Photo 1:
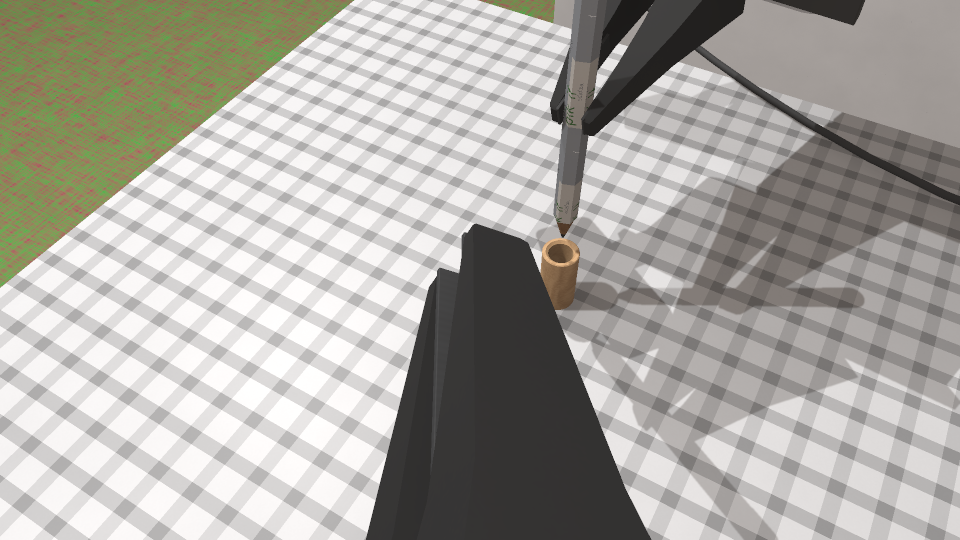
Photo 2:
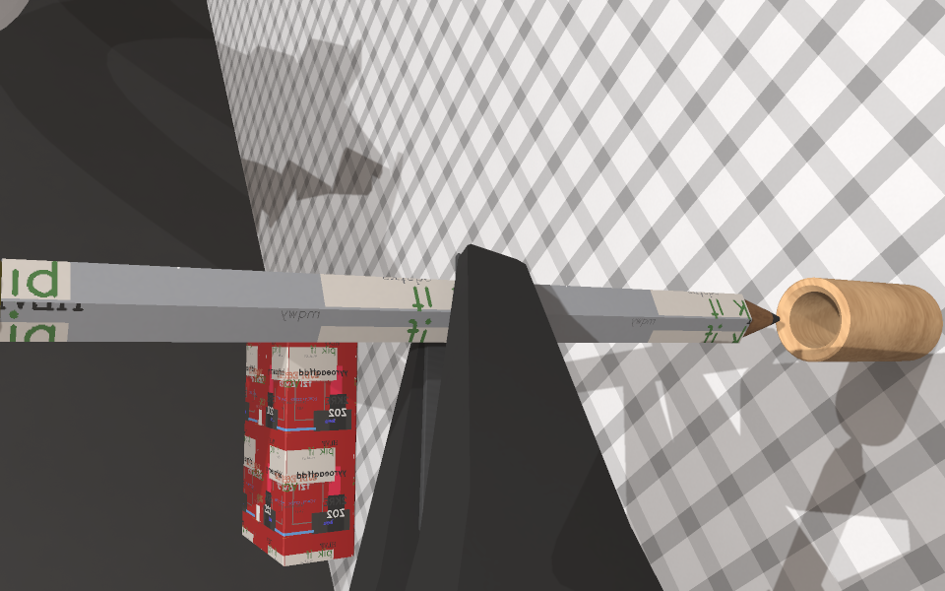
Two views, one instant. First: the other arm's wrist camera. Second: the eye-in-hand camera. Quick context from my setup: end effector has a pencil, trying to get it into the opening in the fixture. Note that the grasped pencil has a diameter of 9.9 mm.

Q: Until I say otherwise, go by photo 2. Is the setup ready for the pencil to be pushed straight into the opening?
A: Yes. It's lined up and straight, so slide it straight in.
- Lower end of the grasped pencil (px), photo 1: (562, 236)
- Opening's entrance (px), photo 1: (561, 251)
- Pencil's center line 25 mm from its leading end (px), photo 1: (567, 194)
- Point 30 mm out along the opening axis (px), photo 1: (566, 202)
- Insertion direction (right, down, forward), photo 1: [0.01, 0.63, 0.77]
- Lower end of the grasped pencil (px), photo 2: (777, 318)
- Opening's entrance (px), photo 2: (810, 319)
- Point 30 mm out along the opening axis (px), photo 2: (699, 316)
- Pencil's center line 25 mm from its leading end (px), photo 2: (680, 316)
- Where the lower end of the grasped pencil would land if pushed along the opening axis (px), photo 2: (810, 319)
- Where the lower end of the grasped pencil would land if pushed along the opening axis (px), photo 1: (561, 251)
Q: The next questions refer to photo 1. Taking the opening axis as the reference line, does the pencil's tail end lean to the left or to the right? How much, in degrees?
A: 0 degrees
